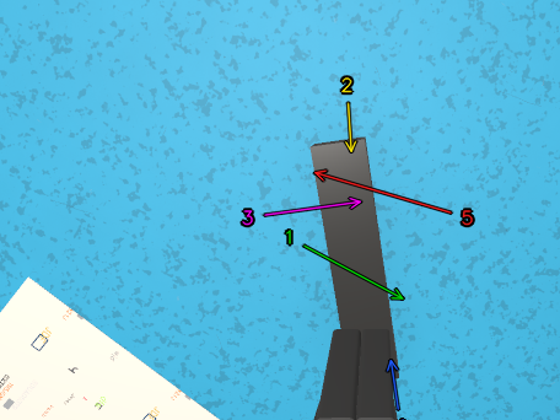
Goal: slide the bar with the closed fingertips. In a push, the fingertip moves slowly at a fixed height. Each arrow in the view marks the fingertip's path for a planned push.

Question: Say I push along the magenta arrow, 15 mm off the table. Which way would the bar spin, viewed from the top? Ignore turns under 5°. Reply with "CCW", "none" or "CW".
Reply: CW

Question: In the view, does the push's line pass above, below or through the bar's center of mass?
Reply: Above it

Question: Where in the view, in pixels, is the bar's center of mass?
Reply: (357, 262)
